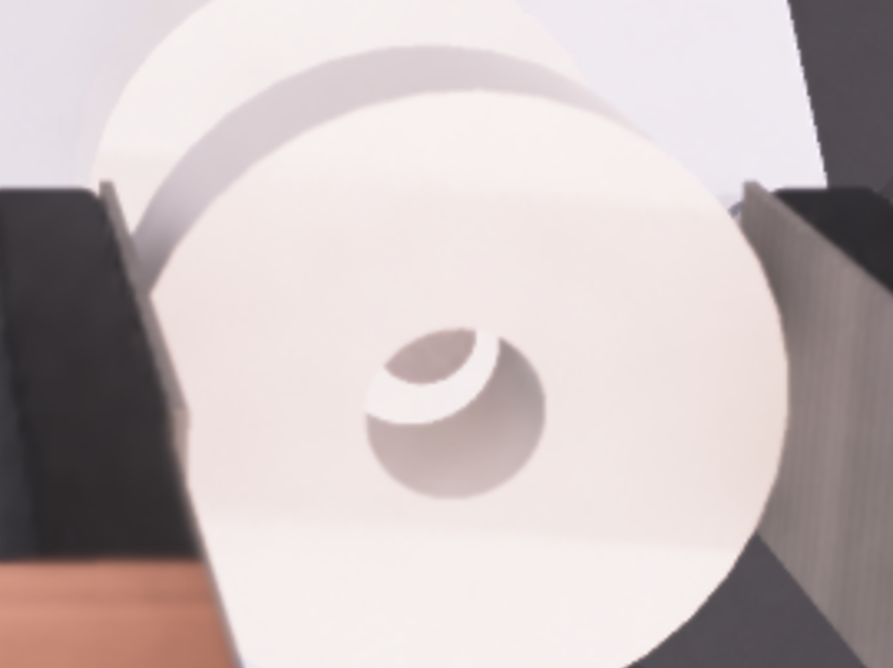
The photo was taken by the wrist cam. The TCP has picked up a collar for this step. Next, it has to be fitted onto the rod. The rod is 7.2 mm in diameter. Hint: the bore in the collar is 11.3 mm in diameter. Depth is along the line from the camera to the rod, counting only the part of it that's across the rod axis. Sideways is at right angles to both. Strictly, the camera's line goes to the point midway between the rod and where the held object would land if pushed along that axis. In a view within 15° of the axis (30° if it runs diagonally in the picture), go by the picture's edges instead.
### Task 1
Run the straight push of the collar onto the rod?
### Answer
Yes. It's lined up and straight, so slide it straight on.
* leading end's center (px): (414, 344)
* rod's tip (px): (424, 334)
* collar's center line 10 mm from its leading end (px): (444, 395)
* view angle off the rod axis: 22 degrees
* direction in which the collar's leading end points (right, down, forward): [-0.01, -0.23, 0.97]
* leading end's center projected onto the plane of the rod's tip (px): (409, 336)
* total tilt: 0 degrees
